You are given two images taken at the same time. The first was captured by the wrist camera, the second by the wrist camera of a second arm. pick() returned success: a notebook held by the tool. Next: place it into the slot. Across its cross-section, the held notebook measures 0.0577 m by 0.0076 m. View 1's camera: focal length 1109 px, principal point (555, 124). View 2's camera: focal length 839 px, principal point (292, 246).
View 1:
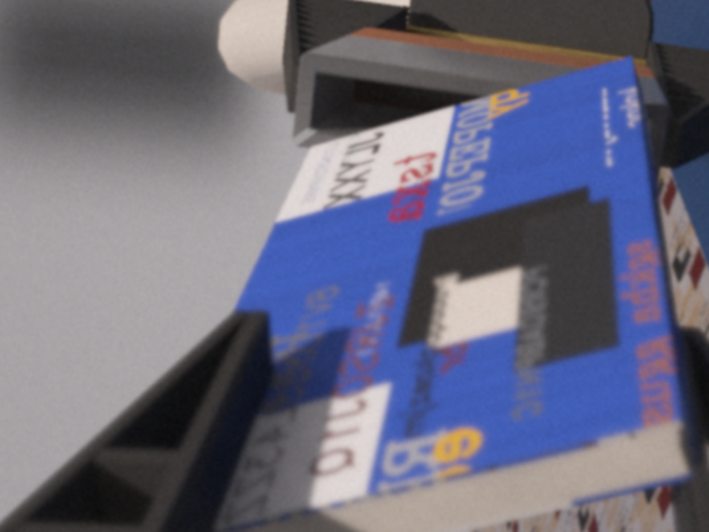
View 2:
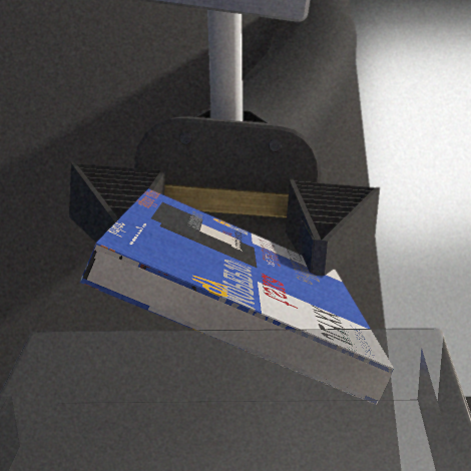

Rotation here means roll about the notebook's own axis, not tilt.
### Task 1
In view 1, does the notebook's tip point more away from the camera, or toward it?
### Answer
away

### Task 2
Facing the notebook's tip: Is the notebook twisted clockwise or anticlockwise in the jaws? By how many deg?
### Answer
19° clockwise
